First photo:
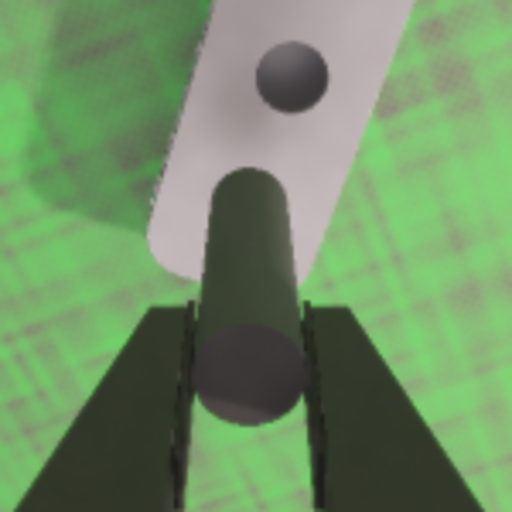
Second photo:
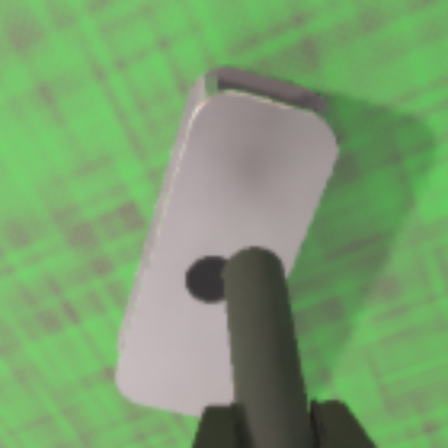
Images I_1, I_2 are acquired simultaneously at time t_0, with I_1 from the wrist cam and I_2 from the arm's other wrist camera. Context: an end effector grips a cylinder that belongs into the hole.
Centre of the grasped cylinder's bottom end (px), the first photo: (249, 204)
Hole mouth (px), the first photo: (292, 78)
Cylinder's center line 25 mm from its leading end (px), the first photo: (249, 259)
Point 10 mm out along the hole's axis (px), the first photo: (294, 92)
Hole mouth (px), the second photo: (212, 280)
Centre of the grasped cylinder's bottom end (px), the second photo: (253, 273)
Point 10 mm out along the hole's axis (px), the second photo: (214, 302)
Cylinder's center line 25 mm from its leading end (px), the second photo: (263, 344)
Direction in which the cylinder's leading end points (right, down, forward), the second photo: [-0.03, -0.69, 0.72]
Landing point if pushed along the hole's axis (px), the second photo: (246, 221)
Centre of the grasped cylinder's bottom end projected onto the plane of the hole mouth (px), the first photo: (247, 159)

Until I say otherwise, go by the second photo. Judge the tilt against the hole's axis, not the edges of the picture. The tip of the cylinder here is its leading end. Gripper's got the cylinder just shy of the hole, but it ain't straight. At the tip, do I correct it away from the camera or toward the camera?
Away

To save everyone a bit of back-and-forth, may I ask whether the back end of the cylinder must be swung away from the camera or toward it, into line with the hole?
Toward

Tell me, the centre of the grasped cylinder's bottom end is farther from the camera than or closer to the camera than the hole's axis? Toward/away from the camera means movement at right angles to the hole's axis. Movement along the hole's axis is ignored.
Closer

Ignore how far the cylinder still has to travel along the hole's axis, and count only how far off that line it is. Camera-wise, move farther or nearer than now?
Farther

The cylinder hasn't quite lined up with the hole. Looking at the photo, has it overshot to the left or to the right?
It has overshot to the right.
